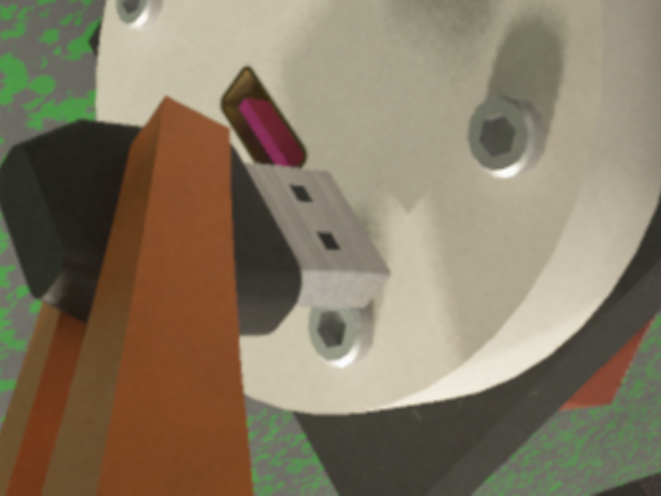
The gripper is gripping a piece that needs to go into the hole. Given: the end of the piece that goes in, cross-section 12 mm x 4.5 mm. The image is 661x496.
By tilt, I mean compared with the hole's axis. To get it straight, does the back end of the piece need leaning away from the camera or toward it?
Toward the camera
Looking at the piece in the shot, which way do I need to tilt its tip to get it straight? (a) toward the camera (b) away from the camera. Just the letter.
b
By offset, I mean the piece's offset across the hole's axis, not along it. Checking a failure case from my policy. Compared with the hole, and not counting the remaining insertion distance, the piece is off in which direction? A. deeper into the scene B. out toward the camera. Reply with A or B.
B
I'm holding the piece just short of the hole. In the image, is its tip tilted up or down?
Down
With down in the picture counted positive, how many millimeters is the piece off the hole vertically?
9.9 mm
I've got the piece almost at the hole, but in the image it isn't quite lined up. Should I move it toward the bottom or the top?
top
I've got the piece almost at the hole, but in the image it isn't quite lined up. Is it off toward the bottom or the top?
bottom
